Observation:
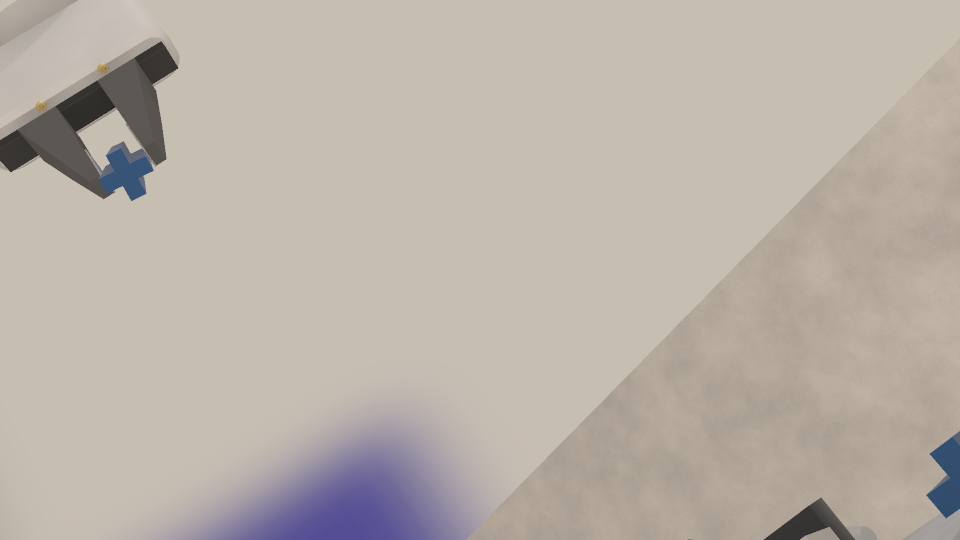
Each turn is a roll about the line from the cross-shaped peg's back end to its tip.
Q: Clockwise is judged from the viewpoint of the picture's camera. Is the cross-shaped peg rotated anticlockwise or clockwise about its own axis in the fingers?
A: clockwise

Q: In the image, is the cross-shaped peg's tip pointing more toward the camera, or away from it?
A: toward
